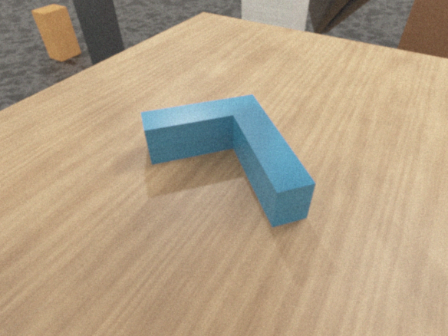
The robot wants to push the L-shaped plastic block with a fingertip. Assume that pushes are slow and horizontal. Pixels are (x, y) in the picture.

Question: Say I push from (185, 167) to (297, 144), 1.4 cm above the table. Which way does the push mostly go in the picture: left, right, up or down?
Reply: right

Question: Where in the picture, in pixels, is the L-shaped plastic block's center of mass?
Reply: (232, 143)

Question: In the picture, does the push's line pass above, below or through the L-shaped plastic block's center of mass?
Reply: Below it

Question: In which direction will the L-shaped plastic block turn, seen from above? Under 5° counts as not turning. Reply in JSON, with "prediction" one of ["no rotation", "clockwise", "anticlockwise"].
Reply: {"prediction": "anticlockwise"}
